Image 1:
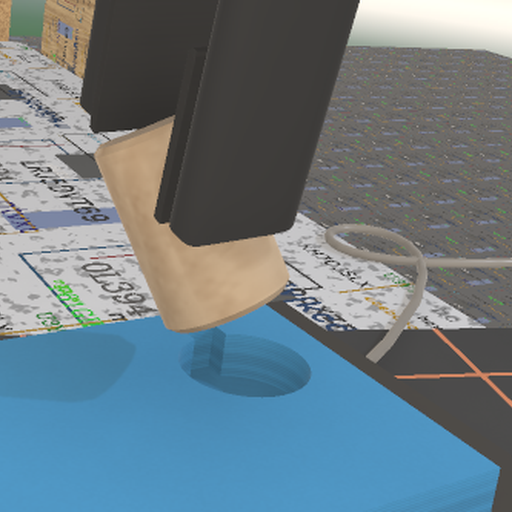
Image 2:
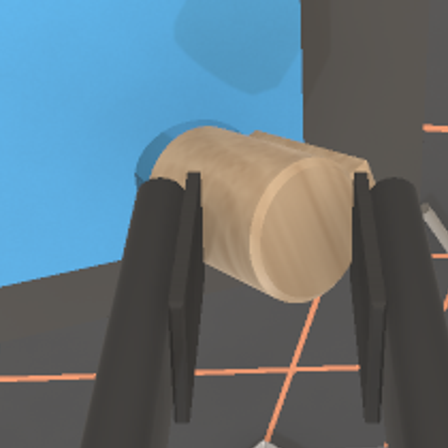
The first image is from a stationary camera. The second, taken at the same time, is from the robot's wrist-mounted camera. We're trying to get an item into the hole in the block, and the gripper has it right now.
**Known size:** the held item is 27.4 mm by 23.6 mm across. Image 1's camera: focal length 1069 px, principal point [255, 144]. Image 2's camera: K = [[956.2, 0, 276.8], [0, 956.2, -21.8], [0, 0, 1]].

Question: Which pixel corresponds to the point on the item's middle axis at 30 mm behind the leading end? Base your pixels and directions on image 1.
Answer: [165, 148]

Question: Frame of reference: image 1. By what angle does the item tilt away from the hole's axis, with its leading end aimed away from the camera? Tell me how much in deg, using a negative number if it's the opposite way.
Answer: -8

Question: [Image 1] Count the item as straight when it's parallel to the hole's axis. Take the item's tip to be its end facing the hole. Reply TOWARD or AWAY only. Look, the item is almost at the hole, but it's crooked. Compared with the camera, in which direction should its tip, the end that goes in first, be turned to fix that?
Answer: AWAY

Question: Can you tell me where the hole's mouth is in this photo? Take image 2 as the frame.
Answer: [194, 169]

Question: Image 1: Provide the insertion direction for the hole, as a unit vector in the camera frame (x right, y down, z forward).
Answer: [-0.13, 0.96, 0.26]

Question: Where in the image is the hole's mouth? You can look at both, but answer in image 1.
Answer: [244, 363]

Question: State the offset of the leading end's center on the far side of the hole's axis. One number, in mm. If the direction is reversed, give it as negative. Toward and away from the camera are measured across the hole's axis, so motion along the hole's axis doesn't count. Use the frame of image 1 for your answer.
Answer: -5

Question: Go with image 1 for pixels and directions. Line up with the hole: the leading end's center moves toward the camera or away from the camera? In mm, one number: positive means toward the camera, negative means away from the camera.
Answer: -5

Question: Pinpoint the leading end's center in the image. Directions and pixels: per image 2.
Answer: [198, 187]

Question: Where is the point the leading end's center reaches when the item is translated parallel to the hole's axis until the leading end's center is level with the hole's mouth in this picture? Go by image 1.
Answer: [220, 373]

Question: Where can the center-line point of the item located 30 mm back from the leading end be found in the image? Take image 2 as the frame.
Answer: [296, 225]

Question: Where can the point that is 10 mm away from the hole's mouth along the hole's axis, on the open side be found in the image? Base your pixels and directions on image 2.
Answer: [204, 200]

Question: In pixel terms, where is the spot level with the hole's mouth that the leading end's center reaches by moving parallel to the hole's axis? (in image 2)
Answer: [185, 146]

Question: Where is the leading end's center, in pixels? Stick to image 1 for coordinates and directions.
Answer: [229, 305]

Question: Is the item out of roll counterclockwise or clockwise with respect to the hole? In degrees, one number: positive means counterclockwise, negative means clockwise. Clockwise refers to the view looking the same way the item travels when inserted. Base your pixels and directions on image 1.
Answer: 13

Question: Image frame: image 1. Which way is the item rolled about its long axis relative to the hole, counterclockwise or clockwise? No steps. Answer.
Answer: counterclockwise

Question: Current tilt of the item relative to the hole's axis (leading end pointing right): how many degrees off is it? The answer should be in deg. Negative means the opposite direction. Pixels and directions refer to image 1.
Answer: 30

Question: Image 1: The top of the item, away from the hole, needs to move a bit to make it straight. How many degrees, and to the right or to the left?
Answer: 30° to the right

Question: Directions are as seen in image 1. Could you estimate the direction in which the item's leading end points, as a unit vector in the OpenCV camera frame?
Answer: [0.37, 0.92, 0.10]

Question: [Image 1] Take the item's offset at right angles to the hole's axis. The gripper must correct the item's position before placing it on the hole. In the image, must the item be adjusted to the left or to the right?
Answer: To the right

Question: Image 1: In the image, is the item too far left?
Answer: Yes

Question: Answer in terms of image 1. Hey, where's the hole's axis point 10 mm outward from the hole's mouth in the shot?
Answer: [252, 313]

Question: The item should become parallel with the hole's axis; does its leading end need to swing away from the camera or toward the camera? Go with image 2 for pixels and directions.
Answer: toward

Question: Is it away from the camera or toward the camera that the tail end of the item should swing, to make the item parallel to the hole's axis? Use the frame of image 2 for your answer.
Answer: away
